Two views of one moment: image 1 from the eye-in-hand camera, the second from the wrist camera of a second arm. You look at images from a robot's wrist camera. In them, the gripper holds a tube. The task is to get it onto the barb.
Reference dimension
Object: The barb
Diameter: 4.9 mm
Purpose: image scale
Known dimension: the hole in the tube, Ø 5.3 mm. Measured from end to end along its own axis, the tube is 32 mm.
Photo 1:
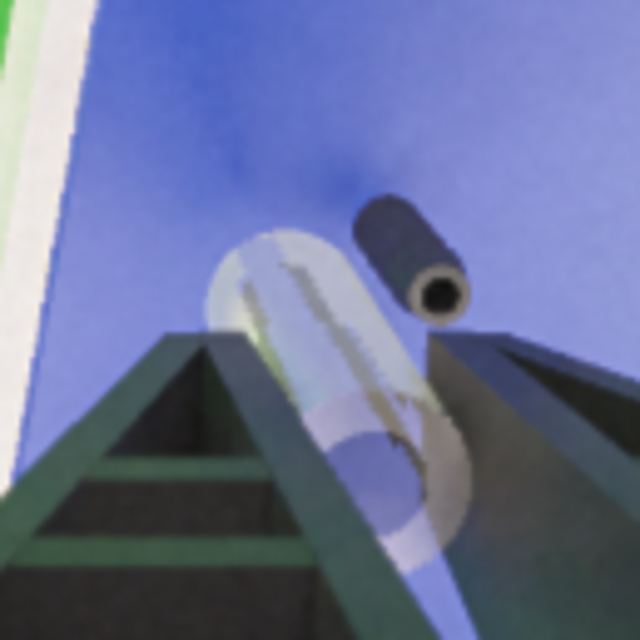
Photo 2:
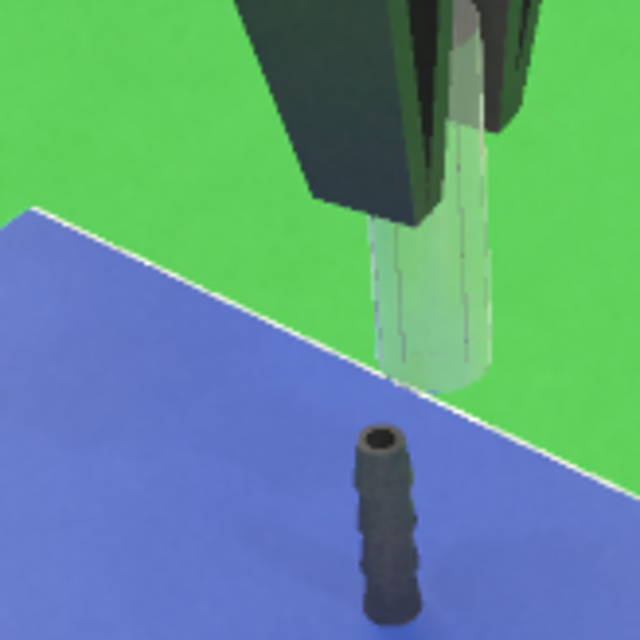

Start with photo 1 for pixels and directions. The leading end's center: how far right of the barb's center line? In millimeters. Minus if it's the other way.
-10
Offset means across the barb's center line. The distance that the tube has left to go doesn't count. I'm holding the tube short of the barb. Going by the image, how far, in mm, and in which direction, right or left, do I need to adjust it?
10 mm, right
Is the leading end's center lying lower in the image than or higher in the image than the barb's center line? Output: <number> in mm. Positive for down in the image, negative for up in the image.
0
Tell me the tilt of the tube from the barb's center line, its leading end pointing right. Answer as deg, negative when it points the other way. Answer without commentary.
0
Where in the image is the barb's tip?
(440, 296)
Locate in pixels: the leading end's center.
(282, 304)
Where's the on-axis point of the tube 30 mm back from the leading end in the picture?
(364, 471)
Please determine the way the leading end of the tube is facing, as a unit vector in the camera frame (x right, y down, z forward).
[0.00, -0.23, 0.97]
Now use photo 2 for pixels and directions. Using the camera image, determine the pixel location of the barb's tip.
(380, 439)
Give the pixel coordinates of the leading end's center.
(435, 358)
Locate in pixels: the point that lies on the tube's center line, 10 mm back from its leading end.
(430, 259)
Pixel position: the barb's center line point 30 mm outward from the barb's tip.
(358, 122)
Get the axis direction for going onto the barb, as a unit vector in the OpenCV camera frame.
[0.05, 0.83, 0.55]
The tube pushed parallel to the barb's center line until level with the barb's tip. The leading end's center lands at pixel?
(435, 365)
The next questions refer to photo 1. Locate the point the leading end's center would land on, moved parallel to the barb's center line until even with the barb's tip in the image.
(281, 301)
